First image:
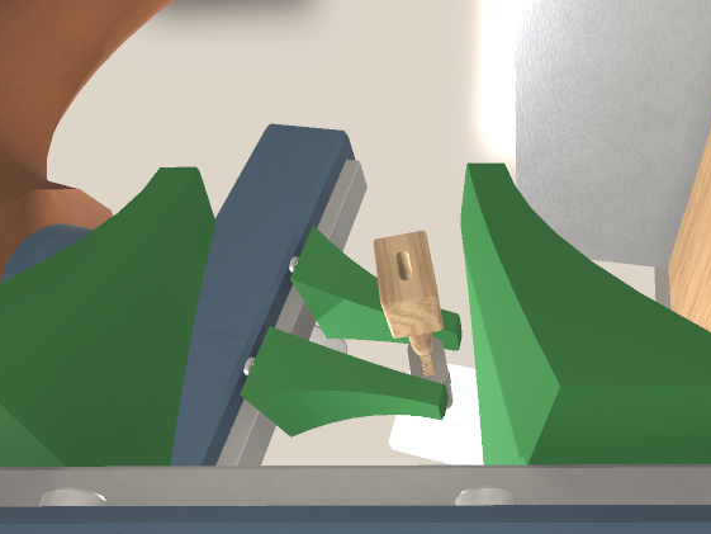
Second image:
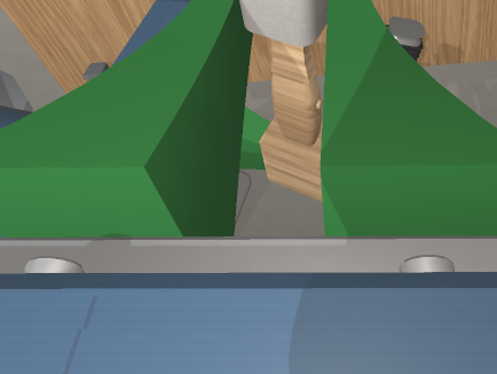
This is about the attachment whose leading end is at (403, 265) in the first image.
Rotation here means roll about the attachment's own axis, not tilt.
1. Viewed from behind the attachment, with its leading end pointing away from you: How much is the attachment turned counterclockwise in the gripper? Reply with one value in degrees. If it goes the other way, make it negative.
-22.9
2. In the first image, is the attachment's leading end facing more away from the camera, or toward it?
toward
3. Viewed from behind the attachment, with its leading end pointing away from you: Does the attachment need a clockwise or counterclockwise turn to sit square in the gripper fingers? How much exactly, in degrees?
counterclockwise, 22.9°
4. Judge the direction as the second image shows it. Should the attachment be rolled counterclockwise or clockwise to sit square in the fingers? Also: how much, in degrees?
counterclockwise, 22.9°
